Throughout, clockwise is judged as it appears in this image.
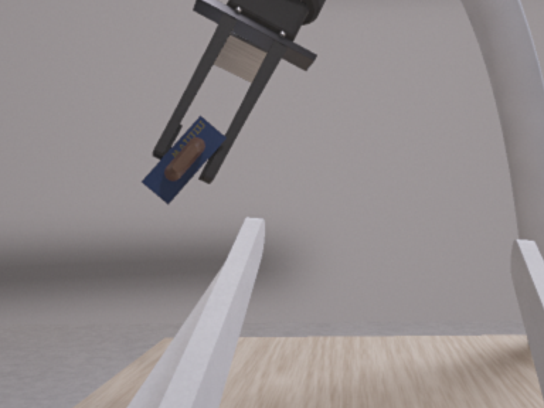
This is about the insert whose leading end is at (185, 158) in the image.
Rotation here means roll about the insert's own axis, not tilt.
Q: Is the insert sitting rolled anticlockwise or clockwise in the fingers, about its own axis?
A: Clockwise
